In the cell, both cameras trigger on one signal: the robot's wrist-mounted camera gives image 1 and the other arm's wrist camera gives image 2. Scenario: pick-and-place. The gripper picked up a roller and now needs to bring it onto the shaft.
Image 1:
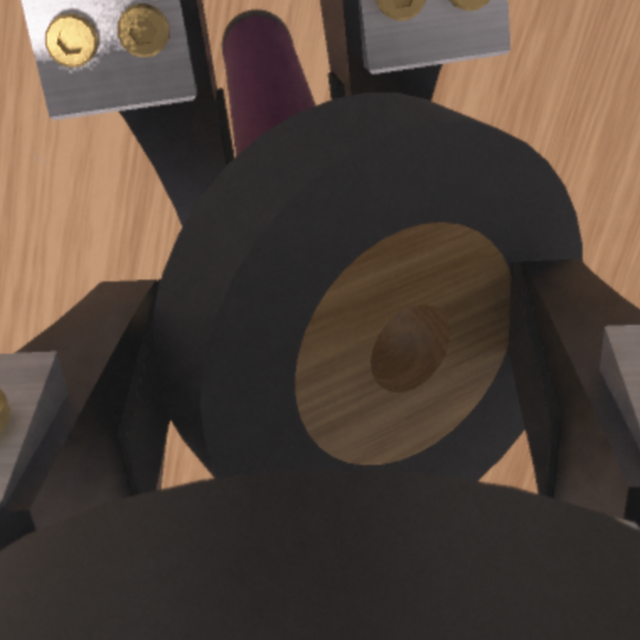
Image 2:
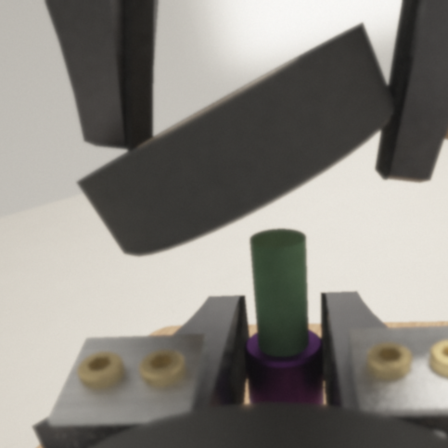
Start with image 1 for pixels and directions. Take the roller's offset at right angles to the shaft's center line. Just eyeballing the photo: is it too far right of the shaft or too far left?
It's too far right.

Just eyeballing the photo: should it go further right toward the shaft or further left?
It should go further left.

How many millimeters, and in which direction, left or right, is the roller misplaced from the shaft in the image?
3.0 mm, right

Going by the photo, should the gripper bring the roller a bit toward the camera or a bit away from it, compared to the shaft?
A bit toward the camera, 1.4 mm.

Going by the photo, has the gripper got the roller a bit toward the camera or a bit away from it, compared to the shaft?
A bit away from the camera, 1.4 mm.

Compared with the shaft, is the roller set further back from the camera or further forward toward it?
Further back

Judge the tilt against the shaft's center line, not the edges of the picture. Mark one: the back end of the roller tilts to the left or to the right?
right

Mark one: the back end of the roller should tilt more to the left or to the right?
left

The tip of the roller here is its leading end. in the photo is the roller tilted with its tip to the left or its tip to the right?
left
